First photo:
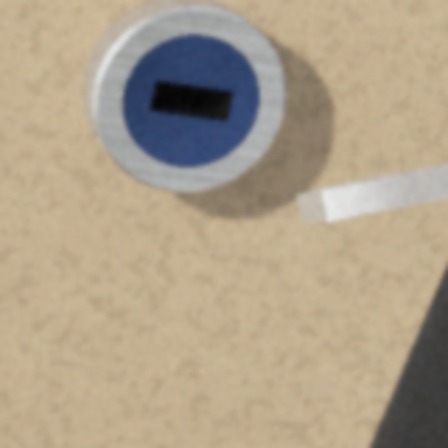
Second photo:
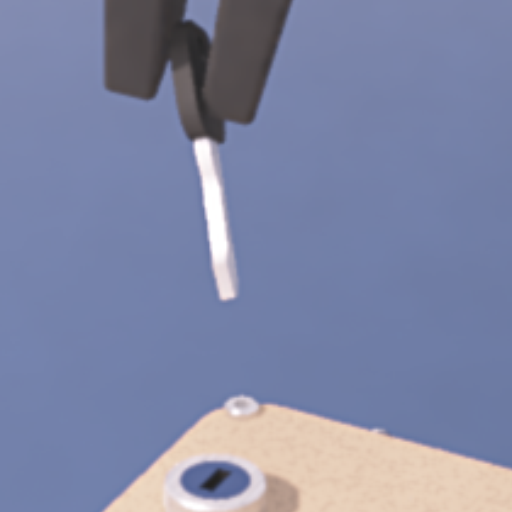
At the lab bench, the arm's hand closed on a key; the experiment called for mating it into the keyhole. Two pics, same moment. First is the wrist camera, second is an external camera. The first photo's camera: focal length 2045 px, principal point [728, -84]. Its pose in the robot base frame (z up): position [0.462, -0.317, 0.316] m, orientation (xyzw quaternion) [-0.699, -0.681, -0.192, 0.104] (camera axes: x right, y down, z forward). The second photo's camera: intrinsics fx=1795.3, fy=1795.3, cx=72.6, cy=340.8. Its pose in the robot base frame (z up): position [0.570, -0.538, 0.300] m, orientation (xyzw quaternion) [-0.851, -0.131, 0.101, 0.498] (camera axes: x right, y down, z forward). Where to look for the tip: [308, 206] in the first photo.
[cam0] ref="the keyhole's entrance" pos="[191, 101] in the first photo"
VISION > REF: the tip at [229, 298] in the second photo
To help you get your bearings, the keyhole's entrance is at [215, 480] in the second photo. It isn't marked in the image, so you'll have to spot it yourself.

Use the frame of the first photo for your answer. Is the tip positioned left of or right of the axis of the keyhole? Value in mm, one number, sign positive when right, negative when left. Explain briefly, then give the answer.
Tip at [308, 206], keyhole at [191, 101]
Gap along the axis ≈ 34.2 mm
Pushed straight in, it lands at [225, 115]
Its miss has a component of 33.3 px right
Scale that way ≈ 11.09 px/mm
Offset = 33.3 / 11.09 = 3.0 mm
=> 3.0
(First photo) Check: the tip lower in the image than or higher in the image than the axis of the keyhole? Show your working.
Tip at [308, 206], keyhole at [191, 101]
Gap along the axis ≈ 34.2 mm
Pushed straight in, it lands at [225, 115]
Its miss has a component of 17.5 px down in the image
Scale that way ≈ 10.66 px/mm
Offset = 17.5 / 10.66 = 1.6 mm
=> Lower
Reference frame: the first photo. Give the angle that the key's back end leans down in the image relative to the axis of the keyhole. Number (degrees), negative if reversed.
-16
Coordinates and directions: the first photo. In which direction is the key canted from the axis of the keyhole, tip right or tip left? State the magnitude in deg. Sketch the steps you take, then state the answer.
Tip at [308, 206]
10 mm back along its center line: [397, 191]
If it were straight, that would be at [339, 240]
The difference has a component of 64.8 px right
At about 13.47 px/mm, that's 64.8 / 13.47 = 4.8 mm
Its back end leans asin(4.8 / 10) = 29° that way, so its tip points left
=> 29° left
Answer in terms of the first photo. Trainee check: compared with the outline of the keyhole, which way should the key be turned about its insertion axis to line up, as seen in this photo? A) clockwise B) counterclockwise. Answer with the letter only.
A
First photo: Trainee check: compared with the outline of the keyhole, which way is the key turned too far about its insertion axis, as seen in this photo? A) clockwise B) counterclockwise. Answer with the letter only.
B
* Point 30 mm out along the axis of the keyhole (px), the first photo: [258, 177]
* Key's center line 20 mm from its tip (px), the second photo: [211, 179]
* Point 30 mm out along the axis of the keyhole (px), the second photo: [214, 327]
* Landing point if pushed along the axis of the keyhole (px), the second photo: [228, 472]
